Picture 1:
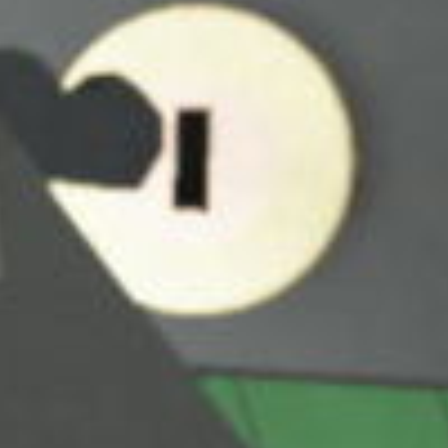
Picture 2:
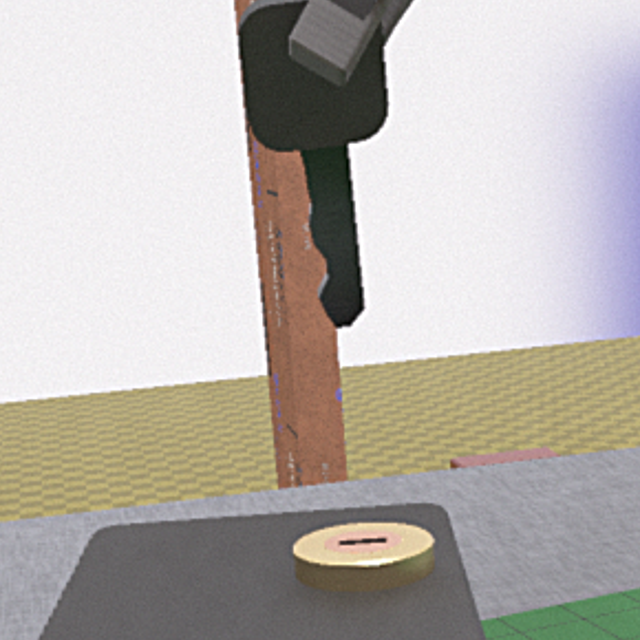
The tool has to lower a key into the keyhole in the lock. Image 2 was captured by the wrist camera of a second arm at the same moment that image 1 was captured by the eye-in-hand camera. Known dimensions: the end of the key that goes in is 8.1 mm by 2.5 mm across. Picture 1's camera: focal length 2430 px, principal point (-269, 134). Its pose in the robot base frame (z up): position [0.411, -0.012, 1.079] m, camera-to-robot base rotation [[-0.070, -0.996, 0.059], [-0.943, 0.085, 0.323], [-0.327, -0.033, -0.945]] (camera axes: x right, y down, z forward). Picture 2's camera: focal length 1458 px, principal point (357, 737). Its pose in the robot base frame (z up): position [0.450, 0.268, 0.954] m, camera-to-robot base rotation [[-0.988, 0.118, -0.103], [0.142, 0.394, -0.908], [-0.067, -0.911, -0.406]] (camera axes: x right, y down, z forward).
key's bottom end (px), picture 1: (148, 134)
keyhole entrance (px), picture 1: (191, 159)
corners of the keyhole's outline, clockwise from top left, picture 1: (174, 104), (213, 106), (209, 214), (170, 212)
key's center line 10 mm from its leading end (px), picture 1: (70, 121)
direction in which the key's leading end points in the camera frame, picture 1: [0.63, 0.09, 0.77]
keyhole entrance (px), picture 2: (363, 541)
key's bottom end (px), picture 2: (343, 324)
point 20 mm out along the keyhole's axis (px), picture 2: (355, 430)
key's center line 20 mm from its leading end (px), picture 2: (330, 211)
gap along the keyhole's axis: 37.7 mm
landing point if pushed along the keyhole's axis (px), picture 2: (357, 537)
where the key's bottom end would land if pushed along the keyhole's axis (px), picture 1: (224, 150)
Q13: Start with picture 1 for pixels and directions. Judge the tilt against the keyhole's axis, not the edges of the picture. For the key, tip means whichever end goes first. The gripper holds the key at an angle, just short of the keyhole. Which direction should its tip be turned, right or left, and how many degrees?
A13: Left, 20 degrees
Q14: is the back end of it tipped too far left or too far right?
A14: left
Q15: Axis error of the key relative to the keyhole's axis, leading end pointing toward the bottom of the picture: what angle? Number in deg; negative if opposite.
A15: 3
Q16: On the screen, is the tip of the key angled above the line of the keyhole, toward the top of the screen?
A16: No
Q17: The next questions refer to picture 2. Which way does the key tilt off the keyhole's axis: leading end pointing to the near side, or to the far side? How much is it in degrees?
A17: 20 deg to the far side
